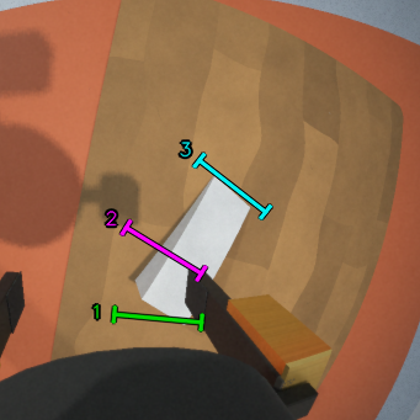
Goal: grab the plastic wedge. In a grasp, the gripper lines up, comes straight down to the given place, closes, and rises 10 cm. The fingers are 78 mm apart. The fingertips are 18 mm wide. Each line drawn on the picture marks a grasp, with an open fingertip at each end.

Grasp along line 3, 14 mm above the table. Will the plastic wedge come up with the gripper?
No
